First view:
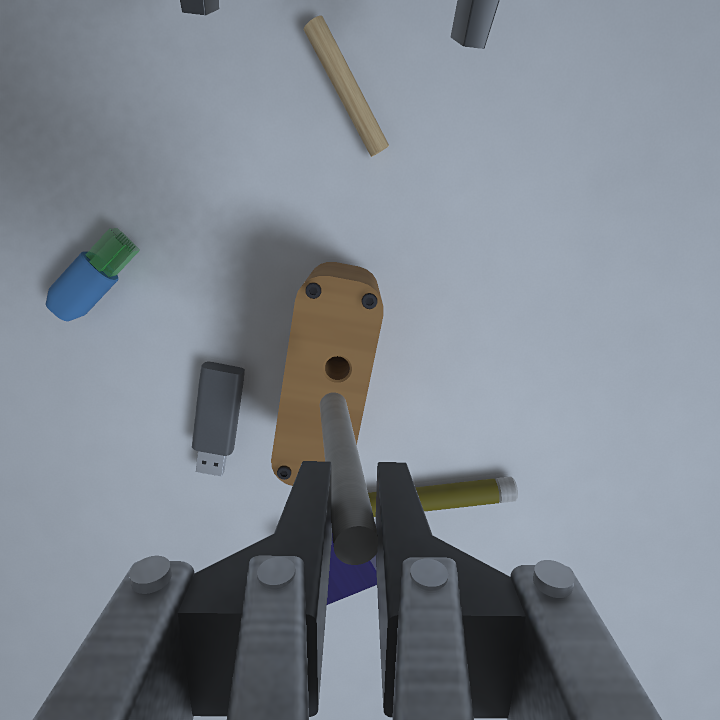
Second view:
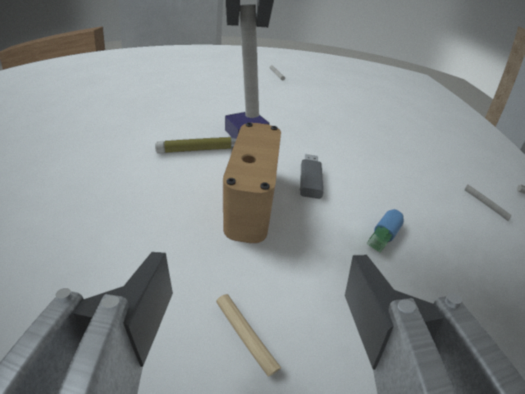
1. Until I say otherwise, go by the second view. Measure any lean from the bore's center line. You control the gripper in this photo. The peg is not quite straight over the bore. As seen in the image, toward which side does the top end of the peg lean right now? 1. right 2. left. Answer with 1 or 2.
2
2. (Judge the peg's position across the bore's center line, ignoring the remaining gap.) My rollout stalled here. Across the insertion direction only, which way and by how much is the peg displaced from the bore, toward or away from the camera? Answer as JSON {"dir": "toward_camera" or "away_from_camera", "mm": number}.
{"dir": "away_from_camera", "mm": 1.2}
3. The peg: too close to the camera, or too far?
Too far
